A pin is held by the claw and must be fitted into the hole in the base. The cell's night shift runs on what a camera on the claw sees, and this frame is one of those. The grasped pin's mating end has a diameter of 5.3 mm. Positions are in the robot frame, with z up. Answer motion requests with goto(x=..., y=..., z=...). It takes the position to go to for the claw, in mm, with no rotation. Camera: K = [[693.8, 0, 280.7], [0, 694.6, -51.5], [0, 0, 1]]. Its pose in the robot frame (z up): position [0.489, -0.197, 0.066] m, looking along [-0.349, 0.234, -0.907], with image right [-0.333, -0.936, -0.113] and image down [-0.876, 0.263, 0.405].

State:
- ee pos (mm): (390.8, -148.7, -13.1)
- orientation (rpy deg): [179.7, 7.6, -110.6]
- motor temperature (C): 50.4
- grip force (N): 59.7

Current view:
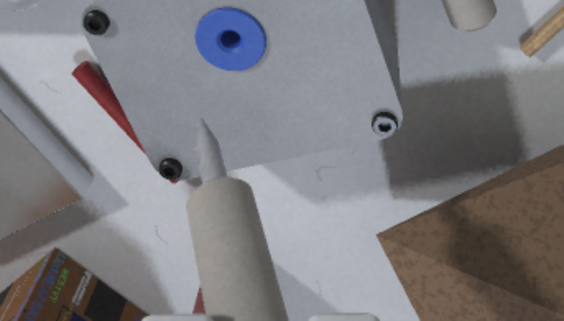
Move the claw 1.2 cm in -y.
goto(x=390.8, y=-160.7, z=-13.1)
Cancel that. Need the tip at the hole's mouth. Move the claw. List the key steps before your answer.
Now at (390.8, -148.7, -13.1)
Move by (1.7, -2.1, -29.6)
x: 390.8 + 1.7 = 392.5
y: -148.7 - 2.1 = -150.8
z: -13.1 - 29.6 = -42.7
Answer: goto(x=392.5, y=-150.8, z=-42.7)
